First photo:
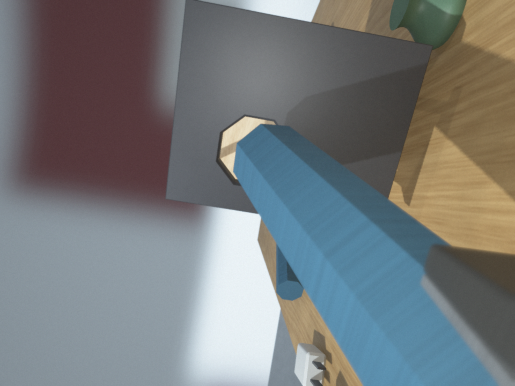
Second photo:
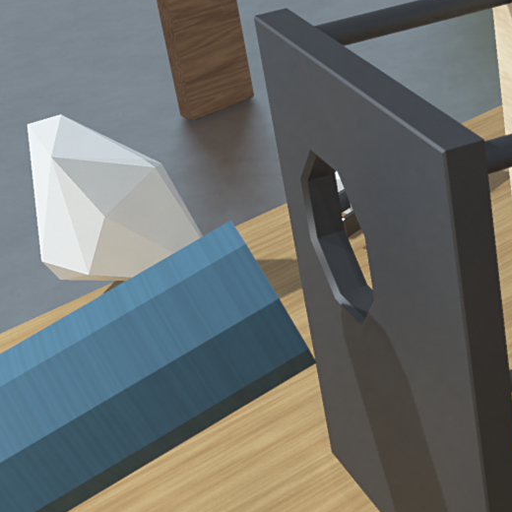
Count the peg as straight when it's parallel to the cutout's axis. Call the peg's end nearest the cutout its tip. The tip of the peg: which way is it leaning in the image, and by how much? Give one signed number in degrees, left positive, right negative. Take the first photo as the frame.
16°
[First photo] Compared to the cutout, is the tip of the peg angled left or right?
Left.
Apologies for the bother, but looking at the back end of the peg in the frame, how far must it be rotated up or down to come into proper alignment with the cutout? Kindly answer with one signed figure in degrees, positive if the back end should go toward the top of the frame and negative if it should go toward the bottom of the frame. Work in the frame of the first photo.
+8°
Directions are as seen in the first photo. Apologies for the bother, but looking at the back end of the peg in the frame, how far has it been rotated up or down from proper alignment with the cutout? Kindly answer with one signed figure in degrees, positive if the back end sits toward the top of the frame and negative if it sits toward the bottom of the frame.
-8°
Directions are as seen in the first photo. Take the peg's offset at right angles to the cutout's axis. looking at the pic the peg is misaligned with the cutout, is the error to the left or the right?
to the right
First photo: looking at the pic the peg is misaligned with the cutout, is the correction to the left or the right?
to the left
